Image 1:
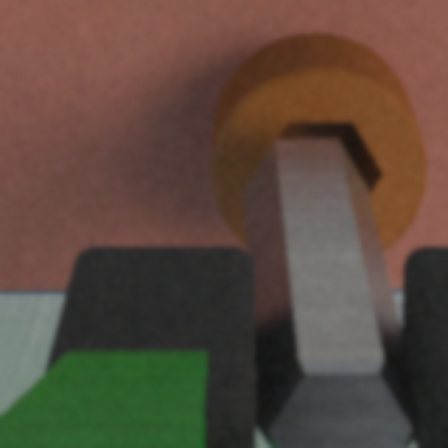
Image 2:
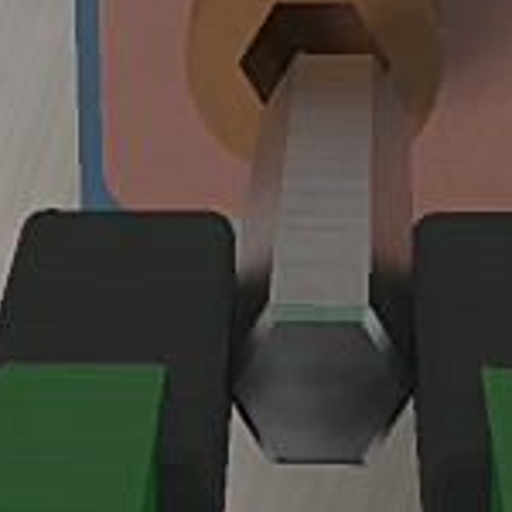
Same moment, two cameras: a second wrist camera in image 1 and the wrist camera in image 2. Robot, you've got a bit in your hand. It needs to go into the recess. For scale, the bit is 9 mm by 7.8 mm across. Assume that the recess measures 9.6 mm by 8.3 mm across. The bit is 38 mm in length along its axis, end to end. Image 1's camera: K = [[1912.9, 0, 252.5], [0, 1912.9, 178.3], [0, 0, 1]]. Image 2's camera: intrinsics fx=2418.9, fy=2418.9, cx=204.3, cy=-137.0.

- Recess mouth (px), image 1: [319, 174]
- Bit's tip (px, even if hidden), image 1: [305, 188]
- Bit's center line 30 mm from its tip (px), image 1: [331, 365]
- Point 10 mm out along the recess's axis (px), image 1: [325, 216]
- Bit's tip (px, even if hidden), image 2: [334, 113]
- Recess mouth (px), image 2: [314, 64]
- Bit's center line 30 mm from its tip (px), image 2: [322, 316]
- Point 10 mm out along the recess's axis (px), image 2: [312, 122]
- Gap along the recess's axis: 6.2 mm
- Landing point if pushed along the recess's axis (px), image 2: [334, 77]
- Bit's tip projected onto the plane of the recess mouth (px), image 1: [302, 163]
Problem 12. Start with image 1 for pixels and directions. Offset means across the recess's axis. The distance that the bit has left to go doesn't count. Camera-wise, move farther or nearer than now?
Farther
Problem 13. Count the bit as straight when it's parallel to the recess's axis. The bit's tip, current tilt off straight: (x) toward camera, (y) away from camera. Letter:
x
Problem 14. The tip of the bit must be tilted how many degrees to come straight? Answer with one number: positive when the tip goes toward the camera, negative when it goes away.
-2.1°
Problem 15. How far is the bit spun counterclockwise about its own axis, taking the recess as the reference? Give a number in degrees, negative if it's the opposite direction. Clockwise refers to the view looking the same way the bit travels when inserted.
0.0
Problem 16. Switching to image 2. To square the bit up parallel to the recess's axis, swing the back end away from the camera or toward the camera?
Away
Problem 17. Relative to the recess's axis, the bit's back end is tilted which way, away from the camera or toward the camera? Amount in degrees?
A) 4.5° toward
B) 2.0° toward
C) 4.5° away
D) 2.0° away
B
